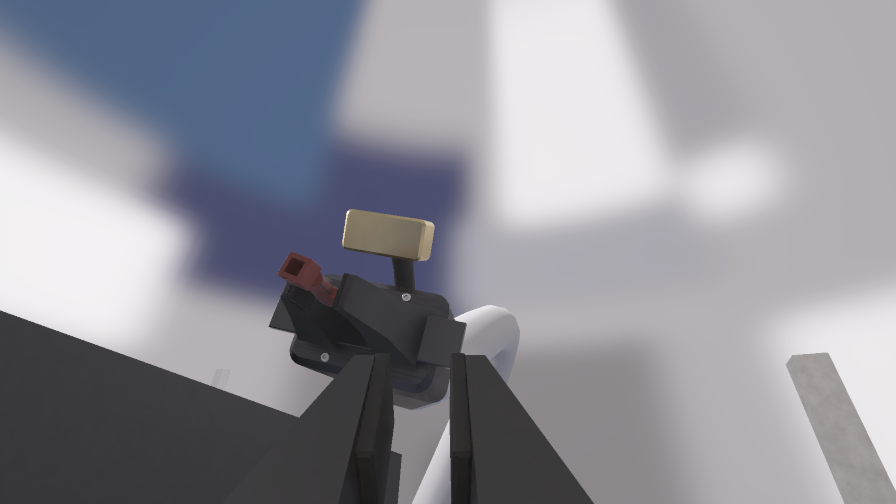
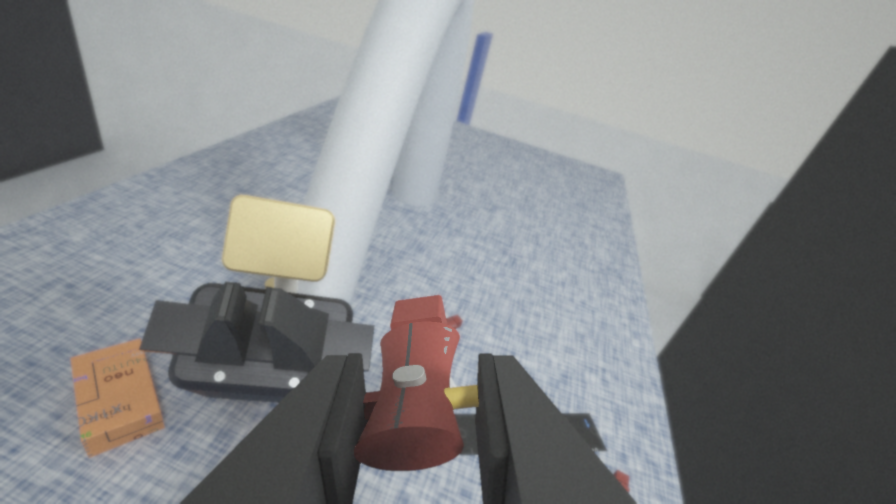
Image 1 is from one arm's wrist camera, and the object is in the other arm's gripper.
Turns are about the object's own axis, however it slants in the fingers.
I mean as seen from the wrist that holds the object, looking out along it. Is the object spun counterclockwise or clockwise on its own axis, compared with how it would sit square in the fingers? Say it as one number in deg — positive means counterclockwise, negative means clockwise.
10
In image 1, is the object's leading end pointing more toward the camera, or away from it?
Toward
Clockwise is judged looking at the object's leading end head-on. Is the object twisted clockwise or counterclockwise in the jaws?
Clockwise
